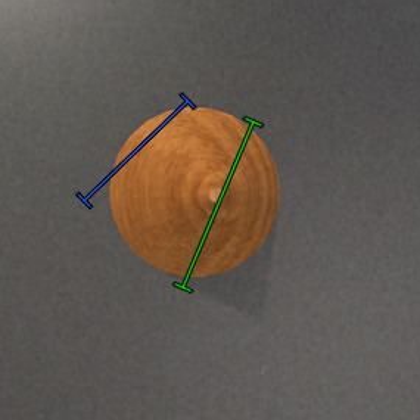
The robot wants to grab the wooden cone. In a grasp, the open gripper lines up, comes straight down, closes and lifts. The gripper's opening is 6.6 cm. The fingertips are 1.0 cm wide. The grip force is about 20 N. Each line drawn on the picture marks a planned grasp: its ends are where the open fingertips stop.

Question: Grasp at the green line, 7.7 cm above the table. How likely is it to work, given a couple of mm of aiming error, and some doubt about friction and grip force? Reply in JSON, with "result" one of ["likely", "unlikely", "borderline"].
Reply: {"result": "unlikely"}
